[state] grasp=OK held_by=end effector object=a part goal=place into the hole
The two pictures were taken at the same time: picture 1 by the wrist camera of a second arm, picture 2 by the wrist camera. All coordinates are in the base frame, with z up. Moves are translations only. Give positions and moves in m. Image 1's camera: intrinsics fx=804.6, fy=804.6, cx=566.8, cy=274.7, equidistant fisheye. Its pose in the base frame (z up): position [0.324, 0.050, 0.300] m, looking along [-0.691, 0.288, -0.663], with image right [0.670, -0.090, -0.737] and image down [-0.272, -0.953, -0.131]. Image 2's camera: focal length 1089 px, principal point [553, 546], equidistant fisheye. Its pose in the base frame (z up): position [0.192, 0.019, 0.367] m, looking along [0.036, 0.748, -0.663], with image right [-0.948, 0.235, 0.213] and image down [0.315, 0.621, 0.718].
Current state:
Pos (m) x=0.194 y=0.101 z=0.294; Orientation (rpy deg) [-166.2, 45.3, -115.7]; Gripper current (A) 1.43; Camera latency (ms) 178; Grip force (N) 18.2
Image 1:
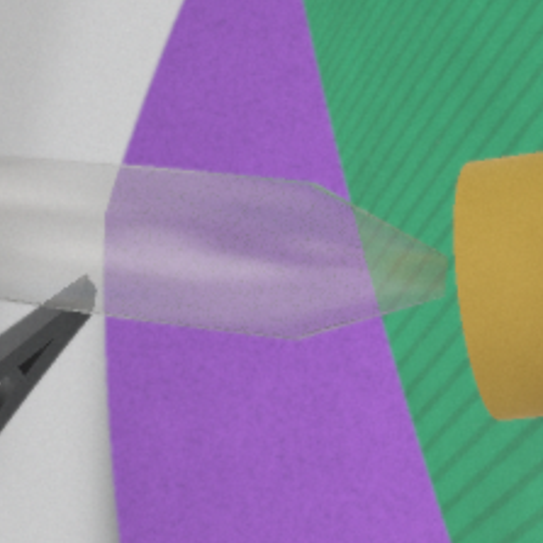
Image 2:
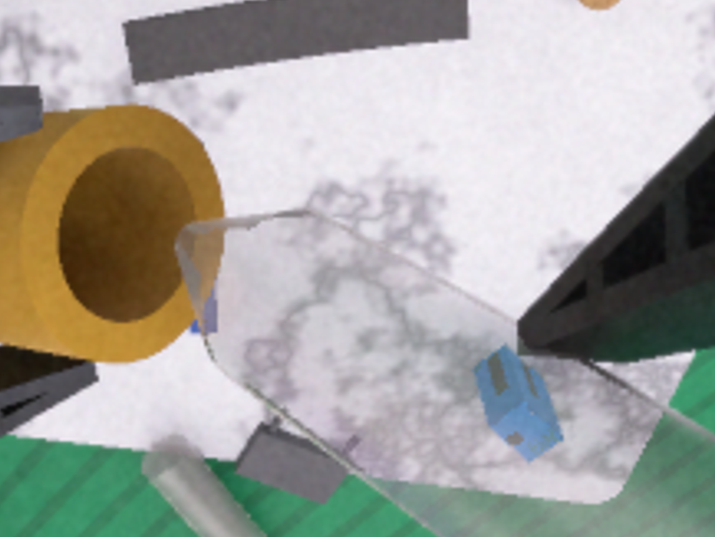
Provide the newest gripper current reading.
1.43 A

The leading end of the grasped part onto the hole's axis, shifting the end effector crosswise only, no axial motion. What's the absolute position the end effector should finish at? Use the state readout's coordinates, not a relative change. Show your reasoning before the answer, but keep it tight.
Now at x=0.194 y=0.101 z=0.294
Move by x=0.003 y=-0.004 z=0.003
x: 0.194 + 0.003 = 0.197
y: 0.101 - 0.004 = 0.097
z: 0.294 + 0.003 = 0.297
Answer: x=0.197 y=0.097 z=0.297
